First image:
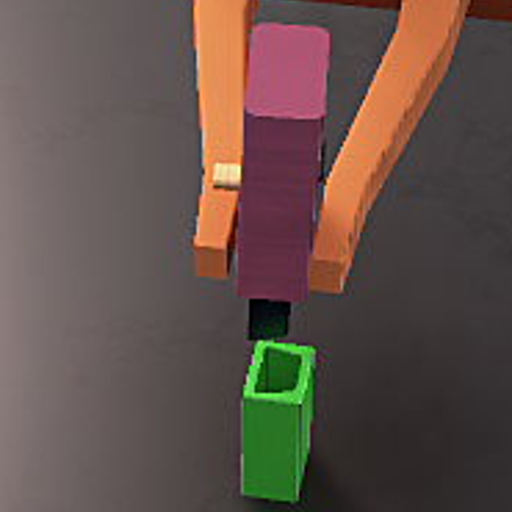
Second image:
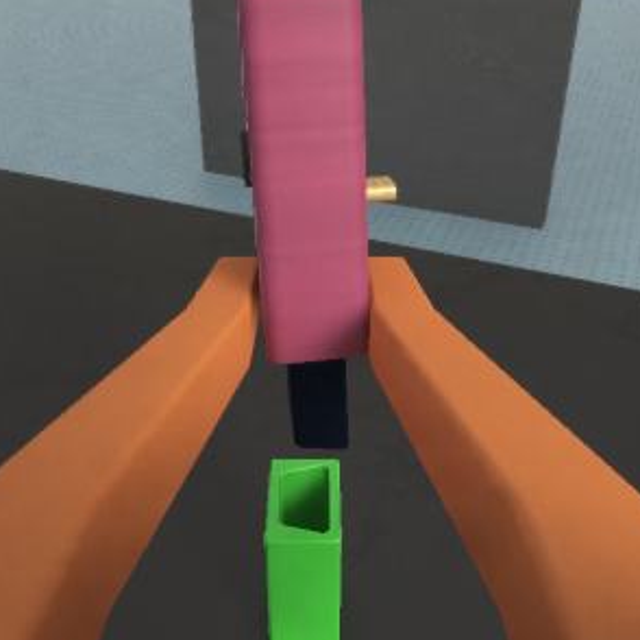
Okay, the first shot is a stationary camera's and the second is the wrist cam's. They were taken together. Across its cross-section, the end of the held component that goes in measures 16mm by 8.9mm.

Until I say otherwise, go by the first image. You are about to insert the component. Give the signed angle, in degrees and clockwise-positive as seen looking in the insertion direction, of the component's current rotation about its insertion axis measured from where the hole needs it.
-7°
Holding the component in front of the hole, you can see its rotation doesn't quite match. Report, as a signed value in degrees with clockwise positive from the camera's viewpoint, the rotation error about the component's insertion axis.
-7 degrees
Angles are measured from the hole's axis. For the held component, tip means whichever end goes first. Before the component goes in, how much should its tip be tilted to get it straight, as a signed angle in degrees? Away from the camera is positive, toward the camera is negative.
-9°
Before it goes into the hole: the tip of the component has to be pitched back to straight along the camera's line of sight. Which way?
Toward the lens
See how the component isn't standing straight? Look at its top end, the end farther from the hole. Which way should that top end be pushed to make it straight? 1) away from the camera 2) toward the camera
1
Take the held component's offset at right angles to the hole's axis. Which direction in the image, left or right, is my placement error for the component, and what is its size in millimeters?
Left, 2.6 mm
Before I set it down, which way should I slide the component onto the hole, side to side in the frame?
Right
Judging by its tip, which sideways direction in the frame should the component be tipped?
Right
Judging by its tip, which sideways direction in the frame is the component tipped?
Left
